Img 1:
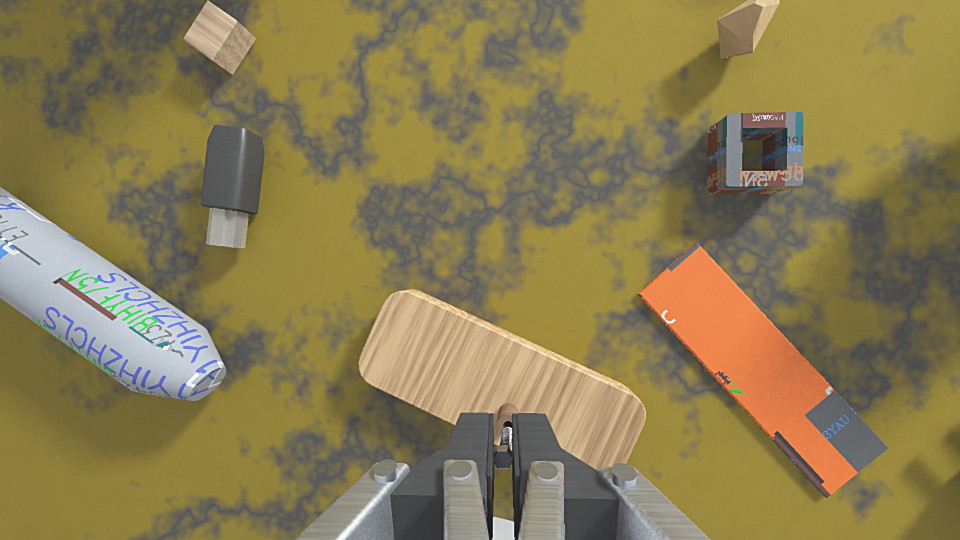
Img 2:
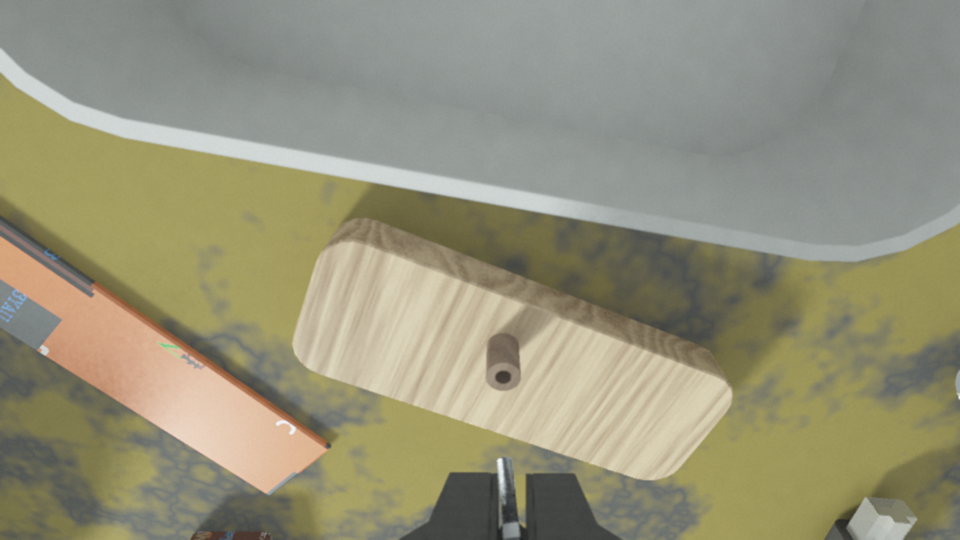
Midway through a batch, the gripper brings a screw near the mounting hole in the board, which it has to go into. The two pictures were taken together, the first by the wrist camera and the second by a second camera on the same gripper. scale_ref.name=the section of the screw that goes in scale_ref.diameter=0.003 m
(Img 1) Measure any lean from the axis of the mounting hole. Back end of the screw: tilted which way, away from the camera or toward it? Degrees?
Toward the camera, 2.6°

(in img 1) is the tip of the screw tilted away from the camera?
yes

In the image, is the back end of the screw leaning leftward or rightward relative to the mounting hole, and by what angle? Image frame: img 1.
Leftward, 3.8°

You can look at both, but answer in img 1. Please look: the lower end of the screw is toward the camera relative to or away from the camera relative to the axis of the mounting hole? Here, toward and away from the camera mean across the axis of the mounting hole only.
Toward

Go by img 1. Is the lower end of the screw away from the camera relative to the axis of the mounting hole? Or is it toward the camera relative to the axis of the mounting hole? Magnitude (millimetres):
Toward, 6.1 mm
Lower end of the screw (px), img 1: (507, 431)
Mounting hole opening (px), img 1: (508, 426)
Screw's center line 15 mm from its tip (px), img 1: (503, 454)
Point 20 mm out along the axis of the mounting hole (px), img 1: (507, 455)
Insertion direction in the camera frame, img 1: [0.06, -0.01, 1.00]
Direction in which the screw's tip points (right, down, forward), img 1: [0.13, 0.04, 0.99]
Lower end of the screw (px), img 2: (504, 460)
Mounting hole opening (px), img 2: (503, 377)
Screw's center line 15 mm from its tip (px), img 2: (511, 531)
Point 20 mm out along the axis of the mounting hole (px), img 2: (504, 445)
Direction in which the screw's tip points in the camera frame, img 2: [-0.05, -0.50, 0.86]
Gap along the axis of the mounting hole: 18.1 mm
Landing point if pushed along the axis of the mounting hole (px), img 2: (503, 398)
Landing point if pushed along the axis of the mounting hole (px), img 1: (508, 408)

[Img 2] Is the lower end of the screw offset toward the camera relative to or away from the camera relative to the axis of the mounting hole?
Away

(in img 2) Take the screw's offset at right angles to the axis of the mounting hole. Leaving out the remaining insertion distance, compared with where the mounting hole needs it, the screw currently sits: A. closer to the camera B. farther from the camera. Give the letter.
B
